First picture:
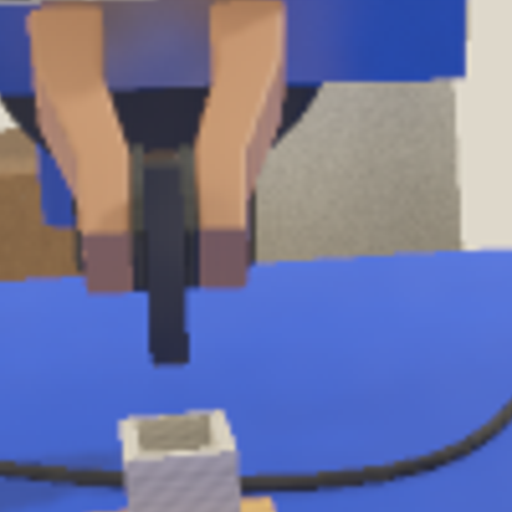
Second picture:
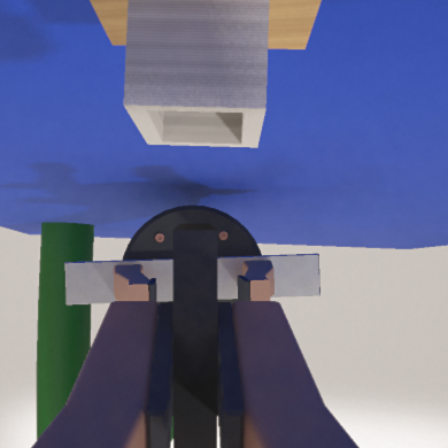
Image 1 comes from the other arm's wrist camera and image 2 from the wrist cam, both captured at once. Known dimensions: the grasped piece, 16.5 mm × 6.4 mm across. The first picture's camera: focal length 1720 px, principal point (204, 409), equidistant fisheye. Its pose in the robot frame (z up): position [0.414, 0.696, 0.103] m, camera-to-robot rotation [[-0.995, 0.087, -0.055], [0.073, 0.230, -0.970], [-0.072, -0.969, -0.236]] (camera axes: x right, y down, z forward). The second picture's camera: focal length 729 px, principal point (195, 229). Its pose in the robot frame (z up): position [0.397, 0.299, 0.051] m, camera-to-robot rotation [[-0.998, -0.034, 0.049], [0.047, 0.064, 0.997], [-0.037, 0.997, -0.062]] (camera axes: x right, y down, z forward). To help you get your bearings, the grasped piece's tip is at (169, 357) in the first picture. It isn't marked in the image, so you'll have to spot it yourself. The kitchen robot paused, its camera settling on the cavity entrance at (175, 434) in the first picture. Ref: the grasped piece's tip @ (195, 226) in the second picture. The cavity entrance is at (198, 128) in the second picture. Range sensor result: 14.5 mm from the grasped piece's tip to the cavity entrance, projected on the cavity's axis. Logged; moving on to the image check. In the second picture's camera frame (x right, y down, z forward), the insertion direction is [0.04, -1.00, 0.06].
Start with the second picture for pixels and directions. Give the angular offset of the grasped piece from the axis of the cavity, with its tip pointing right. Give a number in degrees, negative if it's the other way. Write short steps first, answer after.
Tip at (195, 226)
30 mm back along its center line: (195, 422)
If it were straight, that would be at (187, 422)
The difference has a component of 7.3 px right
At about 6.54 px/mm, that's 7.3 / 6.54 = 1.1 mm
Its rear end leans asin(1.1 / 30) = 2° that way, so its tip points left
Final answer: -2
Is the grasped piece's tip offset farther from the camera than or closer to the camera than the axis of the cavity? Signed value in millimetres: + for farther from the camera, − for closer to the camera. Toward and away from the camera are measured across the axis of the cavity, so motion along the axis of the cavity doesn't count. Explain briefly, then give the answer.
The second picture: tip at (195, 226), cavity at (198, 128)
The first picture: tip at (169, 357), cavity at (175, 434)
Let g be the gap along the axis, d the offset away from the second picture's camera, and s the offset to the right in the second picture
s ≈ 0.0 mm
In the second picture it looks 15.0 mm out along the axis: 0.98 g + 0.2 d = 15.0
In the first picture it looks 13.0 mm out along the axis: 0.97 g - 0.25 d = 13.0
Solving: g = 14.5 mm, d = 4.1 mm
Final answer: 4.1
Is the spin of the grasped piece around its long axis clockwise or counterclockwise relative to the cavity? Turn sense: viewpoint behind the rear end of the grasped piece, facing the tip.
clockwise
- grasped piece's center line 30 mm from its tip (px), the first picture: (162, 181)
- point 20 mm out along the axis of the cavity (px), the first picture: (167, 321)
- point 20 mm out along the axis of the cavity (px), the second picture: (194, 261)
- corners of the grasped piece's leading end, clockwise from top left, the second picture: (180, 223), (210, 223), (208, 229), (181, 229)
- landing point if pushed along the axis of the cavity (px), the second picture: (198, 134)
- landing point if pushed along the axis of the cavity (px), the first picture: (176, 440)
